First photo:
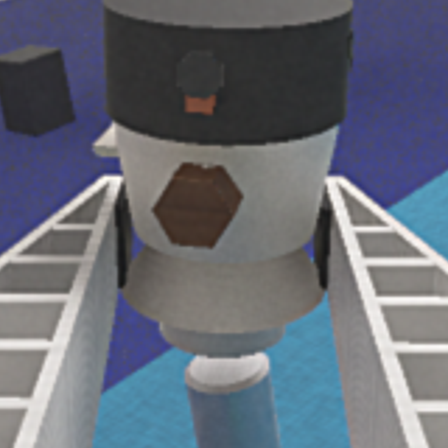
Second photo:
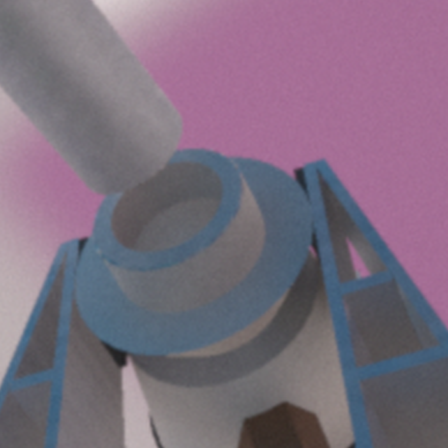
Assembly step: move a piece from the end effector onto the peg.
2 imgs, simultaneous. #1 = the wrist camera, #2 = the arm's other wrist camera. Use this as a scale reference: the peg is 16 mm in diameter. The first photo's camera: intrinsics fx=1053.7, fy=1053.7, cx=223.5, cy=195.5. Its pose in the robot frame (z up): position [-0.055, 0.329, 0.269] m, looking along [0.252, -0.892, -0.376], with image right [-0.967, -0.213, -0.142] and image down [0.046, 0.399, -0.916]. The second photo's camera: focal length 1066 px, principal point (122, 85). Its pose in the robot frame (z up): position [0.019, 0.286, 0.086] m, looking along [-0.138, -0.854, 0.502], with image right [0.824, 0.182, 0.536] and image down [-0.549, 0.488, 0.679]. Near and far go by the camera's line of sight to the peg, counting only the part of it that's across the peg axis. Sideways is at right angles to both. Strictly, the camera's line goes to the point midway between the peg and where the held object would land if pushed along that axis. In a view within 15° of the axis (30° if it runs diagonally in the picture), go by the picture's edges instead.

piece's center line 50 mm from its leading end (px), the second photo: (279, 410)
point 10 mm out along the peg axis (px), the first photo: (218, 317)
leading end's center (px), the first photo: (222, 326)
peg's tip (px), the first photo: (225, 364)

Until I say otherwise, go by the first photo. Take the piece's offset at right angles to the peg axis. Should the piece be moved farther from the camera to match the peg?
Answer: Yes

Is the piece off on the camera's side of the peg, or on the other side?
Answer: the camera's side

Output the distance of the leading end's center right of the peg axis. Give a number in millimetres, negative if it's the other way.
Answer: 0.5
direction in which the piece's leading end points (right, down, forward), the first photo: [-0.01, 0.93, 0.38]
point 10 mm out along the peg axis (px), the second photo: (173, 199)
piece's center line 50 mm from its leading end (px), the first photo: (226, 57)
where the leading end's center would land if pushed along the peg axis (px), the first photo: (229, 368)
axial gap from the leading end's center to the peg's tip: 8.9 mm
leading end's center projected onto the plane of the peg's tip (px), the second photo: (132, 164)

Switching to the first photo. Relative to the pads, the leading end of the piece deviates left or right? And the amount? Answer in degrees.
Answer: left, 0.4°
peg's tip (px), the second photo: (136, 153)
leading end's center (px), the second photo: (166, 205)
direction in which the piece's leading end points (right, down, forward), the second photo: [-0.40, -0.74, -0.55]
